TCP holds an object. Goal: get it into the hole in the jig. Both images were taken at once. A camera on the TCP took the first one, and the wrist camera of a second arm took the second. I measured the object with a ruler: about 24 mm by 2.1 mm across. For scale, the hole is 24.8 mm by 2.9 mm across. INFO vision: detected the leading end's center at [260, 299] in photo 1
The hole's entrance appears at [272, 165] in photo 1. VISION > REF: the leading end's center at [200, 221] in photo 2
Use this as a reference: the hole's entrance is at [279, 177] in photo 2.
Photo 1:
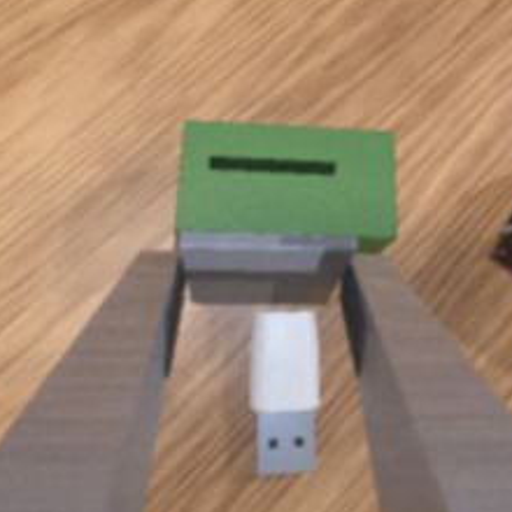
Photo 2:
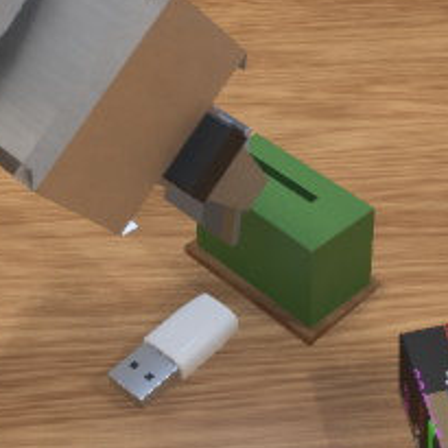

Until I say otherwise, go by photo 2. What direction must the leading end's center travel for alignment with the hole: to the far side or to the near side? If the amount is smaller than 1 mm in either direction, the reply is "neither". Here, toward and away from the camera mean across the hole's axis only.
Far side
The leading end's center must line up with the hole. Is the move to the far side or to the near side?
Far side
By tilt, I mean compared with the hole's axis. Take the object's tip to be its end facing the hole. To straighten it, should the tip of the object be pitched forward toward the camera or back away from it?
The tip should be pitched back away from the camera.
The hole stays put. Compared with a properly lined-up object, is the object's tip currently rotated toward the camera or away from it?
The tip is rotated 6° toward the camera.
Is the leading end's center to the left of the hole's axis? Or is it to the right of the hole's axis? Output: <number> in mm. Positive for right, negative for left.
-20
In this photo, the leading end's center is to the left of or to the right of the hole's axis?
Left
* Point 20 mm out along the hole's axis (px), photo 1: [279, 131]
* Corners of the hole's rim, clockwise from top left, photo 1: [208, 155], [335, 161], [335, 175], [207, 169]
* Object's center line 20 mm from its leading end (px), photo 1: [265, 266]
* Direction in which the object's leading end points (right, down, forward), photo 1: [-0.13, 0.50, 0.86]
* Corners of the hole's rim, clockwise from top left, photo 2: [242, 157], [250, 153], [318, 197], [310, 203]
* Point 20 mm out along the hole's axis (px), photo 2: [279, 113]
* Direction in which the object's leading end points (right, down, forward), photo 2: [-0.15, 0.85, 0.50]
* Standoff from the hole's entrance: 0 mm
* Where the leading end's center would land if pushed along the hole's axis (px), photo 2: [200, 222]
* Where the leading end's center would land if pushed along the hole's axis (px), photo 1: [259, 299]
